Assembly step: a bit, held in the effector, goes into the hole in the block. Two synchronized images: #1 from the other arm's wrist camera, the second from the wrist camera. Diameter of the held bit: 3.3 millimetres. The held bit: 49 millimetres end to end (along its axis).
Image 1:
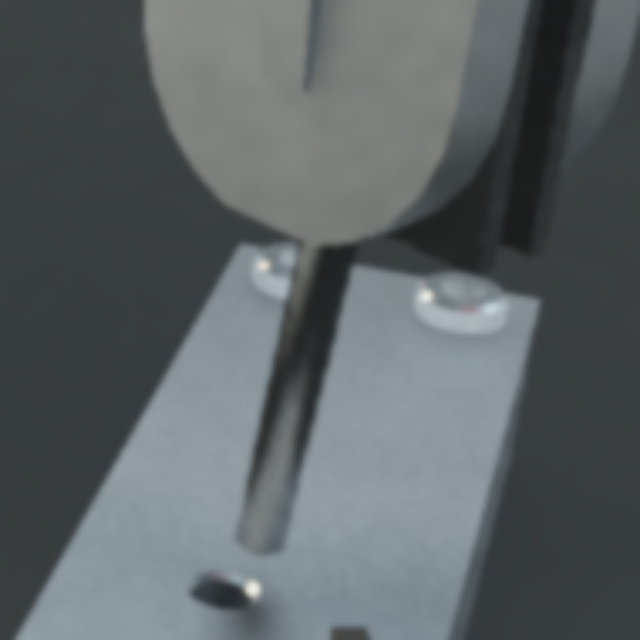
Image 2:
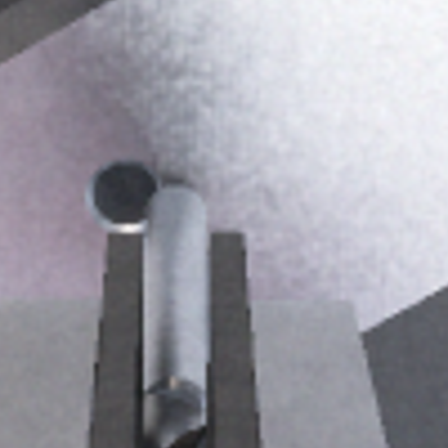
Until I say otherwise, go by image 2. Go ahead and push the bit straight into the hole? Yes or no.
No. Swing the bit's rear end 5.4° toward the viewer, pivoting on its leading end. Shift the bit 2.8 mm to the left. Then push it straight in.
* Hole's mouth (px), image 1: (223, 590)
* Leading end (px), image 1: (259, 544)
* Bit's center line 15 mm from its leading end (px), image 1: (309, 327)
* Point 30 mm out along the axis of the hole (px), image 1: (286, 116)
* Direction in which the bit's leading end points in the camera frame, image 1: [-0.15, 0.85, 0.51]
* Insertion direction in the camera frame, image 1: [-0.09, 0.89, 0.45]
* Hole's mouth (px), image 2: (125, 196)
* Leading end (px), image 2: (175, 210)
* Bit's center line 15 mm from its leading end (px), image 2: (174, 341)
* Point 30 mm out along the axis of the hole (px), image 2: (109, 424)
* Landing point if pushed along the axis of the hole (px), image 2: (175, 197)
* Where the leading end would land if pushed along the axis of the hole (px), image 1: (254, 576)
